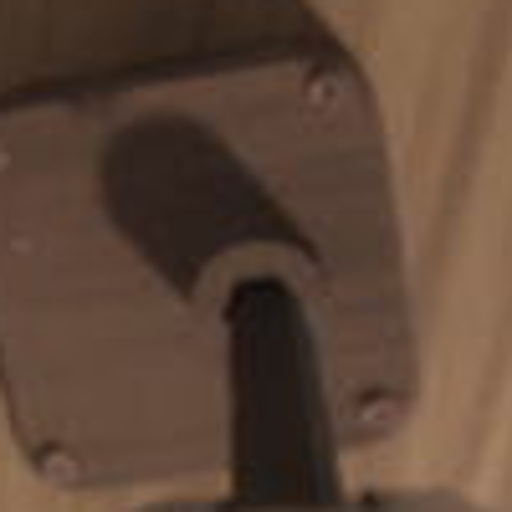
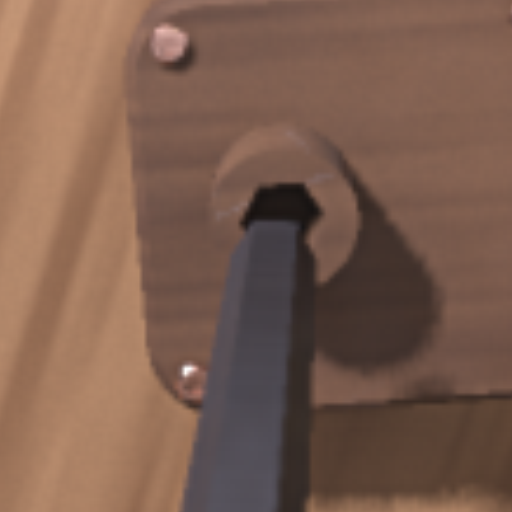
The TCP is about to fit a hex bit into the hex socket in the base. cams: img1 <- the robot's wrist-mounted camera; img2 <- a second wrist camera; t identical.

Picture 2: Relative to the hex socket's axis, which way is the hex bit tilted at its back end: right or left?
Left
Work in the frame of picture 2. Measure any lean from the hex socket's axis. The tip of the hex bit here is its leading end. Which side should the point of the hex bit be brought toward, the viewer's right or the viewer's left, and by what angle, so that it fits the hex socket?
The viewer's left, 2°
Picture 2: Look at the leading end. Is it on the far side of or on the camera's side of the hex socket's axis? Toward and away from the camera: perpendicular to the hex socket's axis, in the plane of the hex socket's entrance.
Far side
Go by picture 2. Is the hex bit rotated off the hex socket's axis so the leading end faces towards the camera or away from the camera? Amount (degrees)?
Towards, 1°
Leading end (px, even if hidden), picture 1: (268, 324)
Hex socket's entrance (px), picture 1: (261, 311)
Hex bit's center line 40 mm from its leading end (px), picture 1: (284, 462)
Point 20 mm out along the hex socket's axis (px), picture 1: (260, 369)
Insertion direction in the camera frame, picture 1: [-0.10, -0.35, 0.93]
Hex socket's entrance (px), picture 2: (283, 220)
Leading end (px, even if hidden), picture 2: (274, 255)
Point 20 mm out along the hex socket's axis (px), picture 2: (283, 285)
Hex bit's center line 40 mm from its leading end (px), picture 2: (253, 437)
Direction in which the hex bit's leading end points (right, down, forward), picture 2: [0.01, -0.16, 0.99]
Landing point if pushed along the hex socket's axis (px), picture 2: (274, 229)
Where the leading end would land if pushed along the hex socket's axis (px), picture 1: (269, 302)
